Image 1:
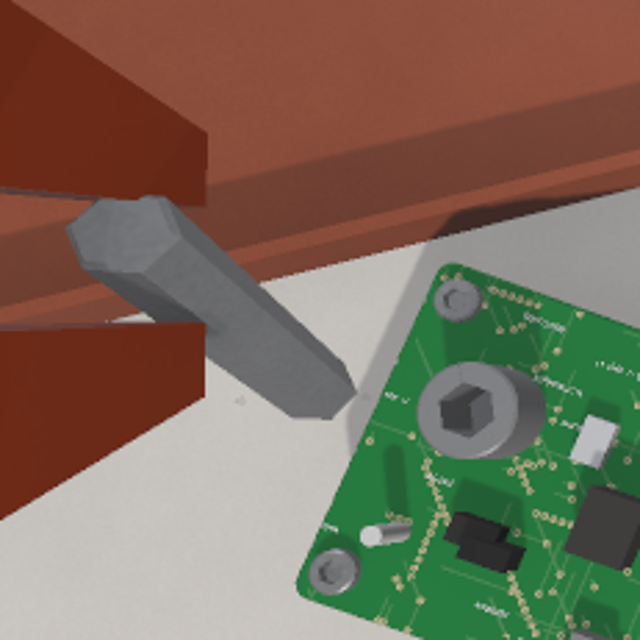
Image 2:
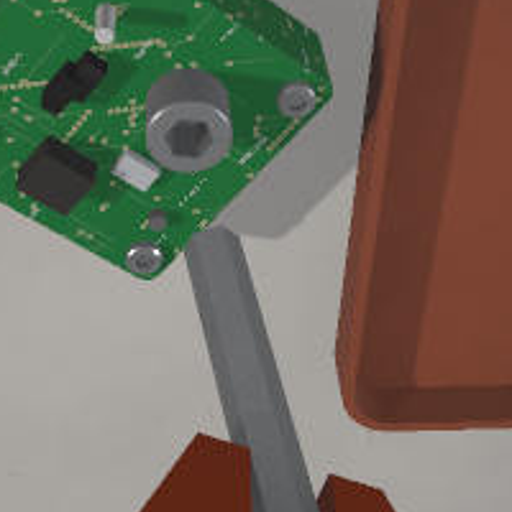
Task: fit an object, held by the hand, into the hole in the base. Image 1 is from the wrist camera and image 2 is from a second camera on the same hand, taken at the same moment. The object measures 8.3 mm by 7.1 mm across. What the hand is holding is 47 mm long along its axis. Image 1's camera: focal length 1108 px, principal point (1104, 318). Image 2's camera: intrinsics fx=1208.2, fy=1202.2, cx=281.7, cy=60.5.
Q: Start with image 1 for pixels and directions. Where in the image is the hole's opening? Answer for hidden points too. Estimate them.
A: (466, 410)
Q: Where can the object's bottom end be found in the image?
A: (319, 391)
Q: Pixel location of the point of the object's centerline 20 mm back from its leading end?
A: (252, 336)
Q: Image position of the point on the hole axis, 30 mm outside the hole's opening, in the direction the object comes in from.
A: (352, 400)
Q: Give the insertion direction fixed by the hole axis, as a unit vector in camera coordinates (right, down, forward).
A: [-0.10, 0.12, 0.99]
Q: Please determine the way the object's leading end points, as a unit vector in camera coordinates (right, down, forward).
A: [-0.28, 0.35, 0.90]
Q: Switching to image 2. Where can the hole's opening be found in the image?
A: (189, 139)
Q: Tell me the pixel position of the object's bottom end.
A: (210, 241)
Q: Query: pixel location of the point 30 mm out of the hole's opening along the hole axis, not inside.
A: (195, 255)
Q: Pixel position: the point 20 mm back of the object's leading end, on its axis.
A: (243, 361)
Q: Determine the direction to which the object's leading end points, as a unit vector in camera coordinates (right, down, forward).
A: [-0.25, -0.70, 0.67]
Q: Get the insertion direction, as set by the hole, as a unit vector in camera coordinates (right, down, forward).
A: [-0.10, -0.51, 0.86]
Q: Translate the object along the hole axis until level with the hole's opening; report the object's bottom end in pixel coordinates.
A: (201, 123)
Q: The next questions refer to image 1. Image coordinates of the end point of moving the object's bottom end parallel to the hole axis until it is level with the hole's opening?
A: (442, 402)
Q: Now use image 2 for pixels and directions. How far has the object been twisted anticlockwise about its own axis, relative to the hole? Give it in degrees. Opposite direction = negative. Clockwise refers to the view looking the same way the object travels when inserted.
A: 19
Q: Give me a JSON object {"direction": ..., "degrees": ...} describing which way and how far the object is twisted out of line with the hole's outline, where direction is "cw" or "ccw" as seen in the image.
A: {"direction": "ccw", "degrees": 19}
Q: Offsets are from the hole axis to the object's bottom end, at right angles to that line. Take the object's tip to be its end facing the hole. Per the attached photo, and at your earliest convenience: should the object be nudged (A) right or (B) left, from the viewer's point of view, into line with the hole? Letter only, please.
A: B
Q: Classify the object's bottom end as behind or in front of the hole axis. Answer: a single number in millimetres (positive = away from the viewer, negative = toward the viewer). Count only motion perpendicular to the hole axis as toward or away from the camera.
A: -2.9
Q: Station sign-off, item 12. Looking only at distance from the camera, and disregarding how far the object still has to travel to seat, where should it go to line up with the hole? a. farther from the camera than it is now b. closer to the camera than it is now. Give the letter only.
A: a
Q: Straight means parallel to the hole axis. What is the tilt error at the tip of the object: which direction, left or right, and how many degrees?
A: Left, 9°
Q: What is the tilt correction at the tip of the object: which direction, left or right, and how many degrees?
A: Right, 9°
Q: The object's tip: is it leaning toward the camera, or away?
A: toward
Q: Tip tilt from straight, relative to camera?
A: 15° toward the camera.
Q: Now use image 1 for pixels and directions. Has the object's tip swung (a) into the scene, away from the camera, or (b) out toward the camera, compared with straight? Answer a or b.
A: a
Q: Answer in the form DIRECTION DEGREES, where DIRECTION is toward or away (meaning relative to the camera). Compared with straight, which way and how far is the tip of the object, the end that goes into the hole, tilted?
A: away 10
